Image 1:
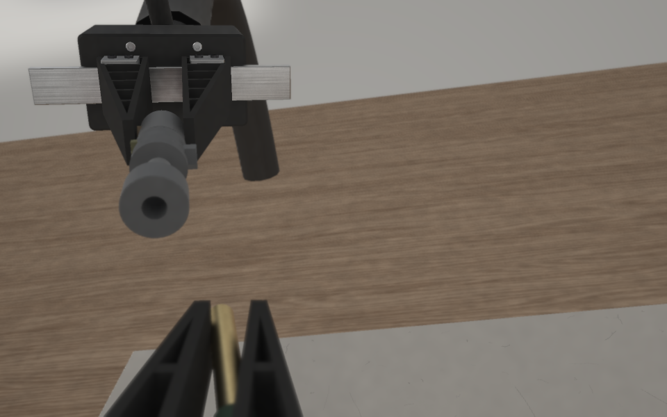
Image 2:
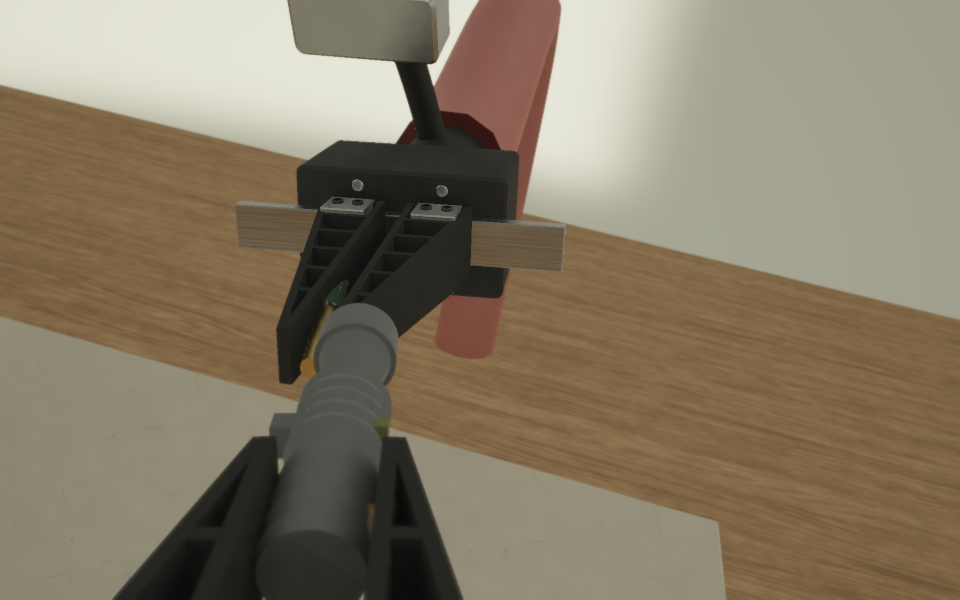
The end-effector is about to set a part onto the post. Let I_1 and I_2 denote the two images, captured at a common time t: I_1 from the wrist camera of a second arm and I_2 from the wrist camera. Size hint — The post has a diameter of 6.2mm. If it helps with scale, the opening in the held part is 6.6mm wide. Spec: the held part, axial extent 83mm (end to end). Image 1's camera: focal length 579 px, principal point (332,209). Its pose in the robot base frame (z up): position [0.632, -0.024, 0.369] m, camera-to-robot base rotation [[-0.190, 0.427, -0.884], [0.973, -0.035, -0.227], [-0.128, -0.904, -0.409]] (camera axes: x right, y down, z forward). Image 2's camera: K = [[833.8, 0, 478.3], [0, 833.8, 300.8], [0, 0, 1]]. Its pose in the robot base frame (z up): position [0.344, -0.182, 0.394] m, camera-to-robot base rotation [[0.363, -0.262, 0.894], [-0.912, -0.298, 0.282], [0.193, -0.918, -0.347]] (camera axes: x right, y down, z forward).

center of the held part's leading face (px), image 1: (154,207)
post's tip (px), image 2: (311,368)
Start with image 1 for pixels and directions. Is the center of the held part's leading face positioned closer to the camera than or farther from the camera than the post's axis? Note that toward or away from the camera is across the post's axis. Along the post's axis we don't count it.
closer
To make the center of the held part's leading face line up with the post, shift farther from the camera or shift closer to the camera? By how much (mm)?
farther, 19.4 mm
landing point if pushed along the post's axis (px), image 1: (150,246)
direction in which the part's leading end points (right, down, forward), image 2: [-0.05, -0.36, 0.93]
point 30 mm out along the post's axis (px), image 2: (295,425)
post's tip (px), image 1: (220,315)
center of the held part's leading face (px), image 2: (359,338)
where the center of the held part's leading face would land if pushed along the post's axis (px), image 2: (366,299)
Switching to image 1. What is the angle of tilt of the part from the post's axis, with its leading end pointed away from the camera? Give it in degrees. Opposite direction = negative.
1
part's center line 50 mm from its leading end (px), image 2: (336,452)
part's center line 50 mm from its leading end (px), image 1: (160,153)
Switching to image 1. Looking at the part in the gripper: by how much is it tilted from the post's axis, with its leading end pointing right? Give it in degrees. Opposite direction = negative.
0
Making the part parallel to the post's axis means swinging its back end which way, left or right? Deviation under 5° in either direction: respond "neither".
neither
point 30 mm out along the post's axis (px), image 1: (213,261)
